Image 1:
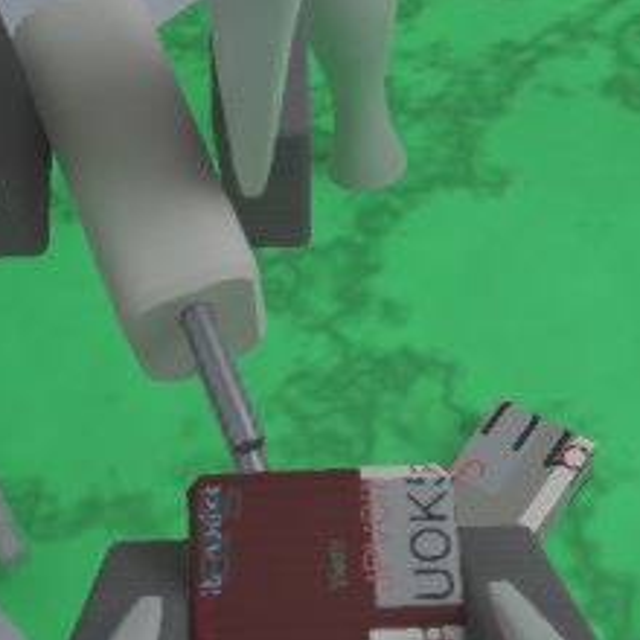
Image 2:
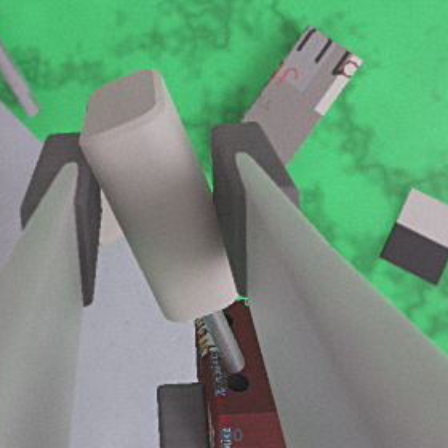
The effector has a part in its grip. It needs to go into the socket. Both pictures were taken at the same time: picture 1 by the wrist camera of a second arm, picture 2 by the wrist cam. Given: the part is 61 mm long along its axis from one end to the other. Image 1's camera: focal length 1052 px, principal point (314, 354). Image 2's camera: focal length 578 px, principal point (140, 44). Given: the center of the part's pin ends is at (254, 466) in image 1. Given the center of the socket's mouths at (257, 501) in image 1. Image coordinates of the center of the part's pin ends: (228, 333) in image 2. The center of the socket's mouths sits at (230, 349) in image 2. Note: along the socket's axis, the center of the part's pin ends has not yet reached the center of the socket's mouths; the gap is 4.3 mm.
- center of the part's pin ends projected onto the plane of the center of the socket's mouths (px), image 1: (255, 501)

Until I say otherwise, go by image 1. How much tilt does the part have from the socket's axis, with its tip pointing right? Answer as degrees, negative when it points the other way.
20.0

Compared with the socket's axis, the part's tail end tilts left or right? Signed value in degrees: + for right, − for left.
-20.0
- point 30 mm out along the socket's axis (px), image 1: (251, 270)

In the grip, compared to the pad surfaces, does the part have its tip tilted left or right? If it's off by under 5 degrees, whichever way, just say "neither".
right
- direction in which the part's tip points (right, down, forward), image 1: [0.38, 0.88, -0.28]
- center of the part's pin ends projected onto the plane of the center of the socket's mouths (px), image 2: (229, 349)
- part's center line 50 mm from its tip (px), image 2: (141, 144)
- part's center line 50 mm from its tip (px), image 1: (118, 128)
